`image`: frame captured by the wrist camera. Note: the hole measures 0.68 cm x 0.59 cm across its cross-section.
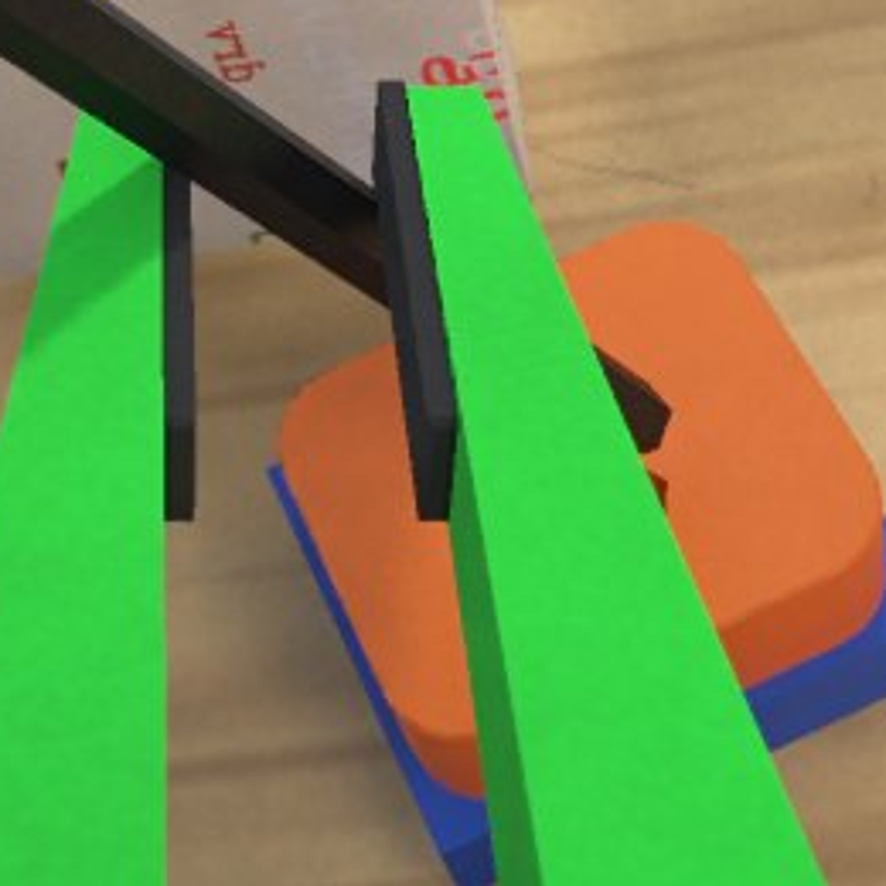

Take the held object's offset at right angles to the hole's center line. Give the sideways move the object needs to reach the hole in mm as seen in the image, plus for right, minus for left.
-2 mm
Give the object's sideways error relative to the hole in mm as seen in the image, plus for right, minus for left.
+2 mm
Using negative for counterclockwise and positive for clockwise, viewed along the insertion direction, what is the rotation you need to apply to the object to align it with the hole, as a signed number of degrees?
-20°
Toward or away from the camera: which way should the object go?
Toward the camera
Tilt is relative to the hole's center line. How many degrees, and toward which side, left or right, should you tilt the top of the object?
23 degrees, right
